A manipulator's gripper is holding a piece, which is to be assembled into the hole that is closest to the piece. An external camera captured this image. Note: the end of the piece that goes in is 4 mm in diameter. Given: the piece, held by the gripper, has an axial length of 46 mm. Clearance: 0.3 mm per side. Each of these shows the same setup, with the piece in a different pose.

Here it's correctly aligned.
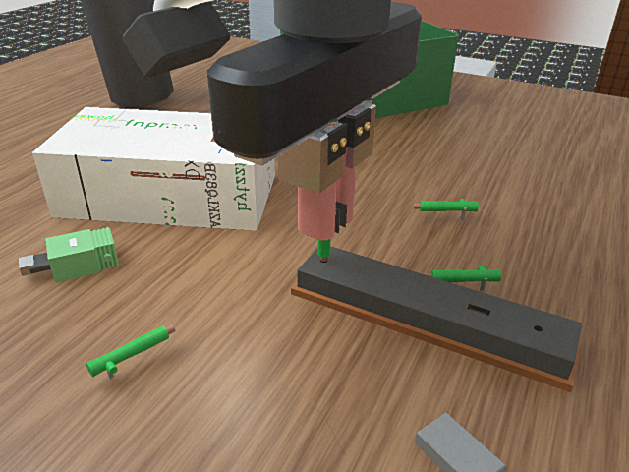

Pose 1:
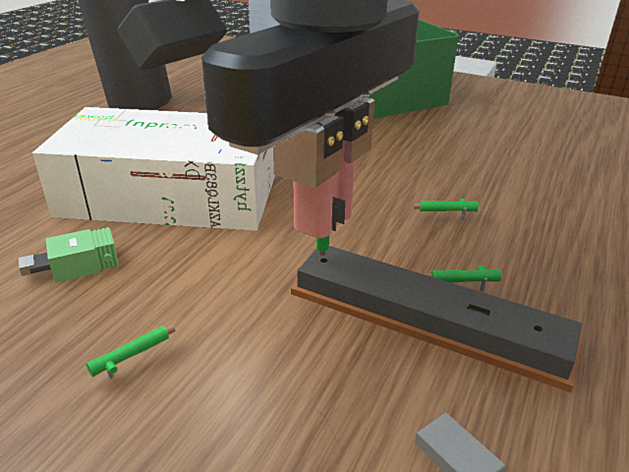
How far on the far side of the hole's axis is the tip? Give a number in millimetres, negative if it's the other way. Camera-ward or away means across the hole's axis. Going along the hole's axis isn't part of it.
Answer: 1

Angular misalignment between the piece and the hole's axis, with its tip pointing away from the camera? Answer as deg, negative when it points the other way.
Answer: 8

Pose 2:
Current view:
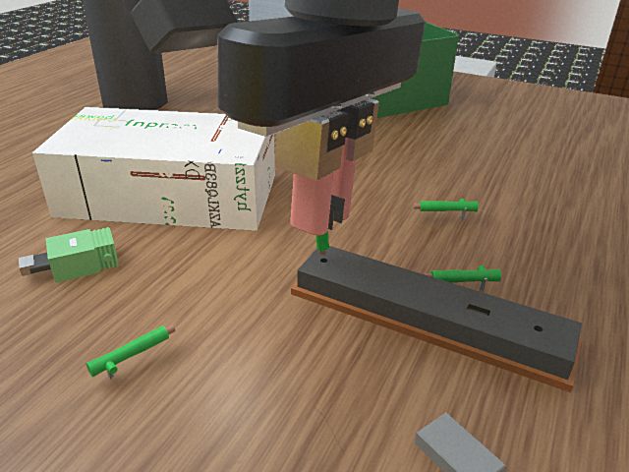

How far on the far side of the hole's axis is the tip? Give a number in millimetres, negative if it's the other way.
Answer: 1

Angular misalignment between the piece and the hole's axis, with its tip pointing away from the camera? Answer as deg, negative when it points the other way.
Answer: 6

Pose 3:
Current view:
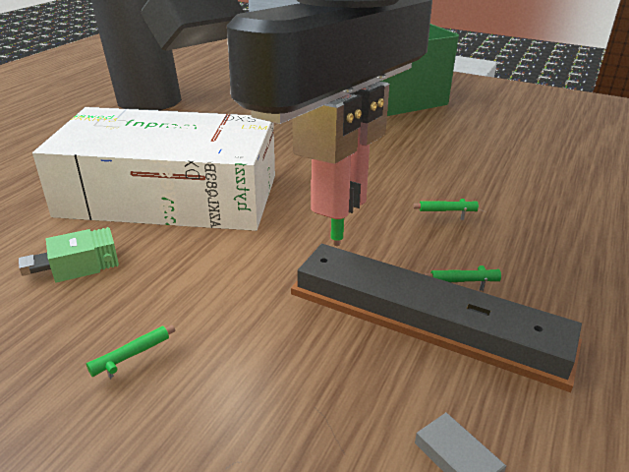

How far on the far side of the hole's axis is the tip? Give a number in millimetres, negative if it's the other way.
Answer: 2

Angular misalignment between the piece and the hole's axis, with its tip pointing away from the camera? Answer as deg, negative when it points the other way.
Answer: -5

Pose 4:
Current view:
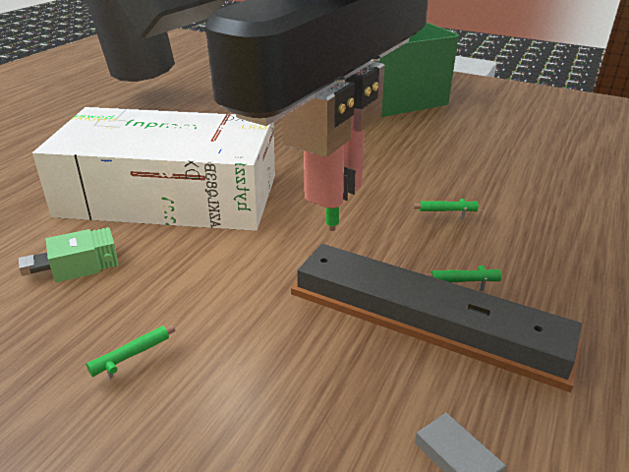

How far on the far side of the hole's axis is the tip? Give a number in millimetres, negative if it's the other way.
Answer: 1

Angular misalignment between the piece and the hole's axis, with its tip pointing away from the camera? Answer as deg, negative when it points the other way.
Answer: 2

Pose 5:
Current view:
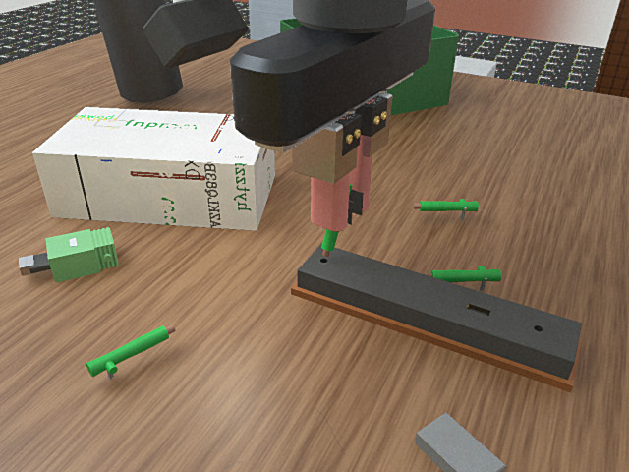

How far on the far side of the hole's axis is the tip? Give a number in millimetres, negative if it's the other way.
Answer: -1

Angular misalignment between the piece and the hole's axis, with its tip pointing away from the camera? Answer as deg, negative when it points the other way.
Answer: -13

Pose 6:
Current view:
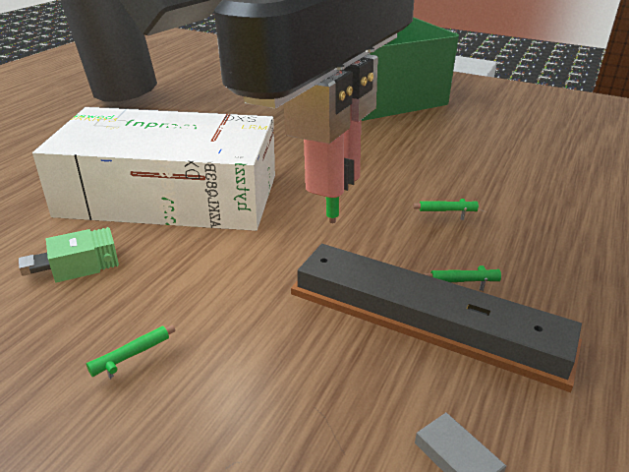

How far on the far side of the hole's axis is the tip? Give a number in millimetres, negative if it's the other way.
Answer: 8

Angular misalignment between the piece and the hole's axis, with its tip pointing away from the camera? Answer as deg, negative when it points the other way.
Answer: -1

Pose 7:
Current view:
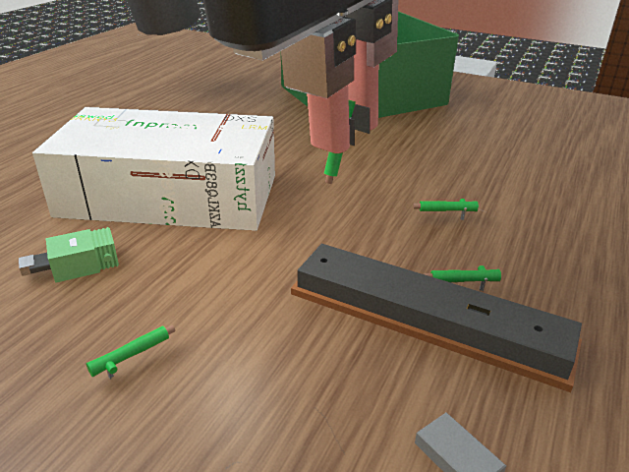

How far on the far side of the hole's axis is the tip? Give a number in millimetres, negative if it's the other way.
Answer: 2

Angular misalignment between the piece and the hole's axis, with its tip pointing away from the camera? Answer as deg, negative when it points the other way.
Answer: -16
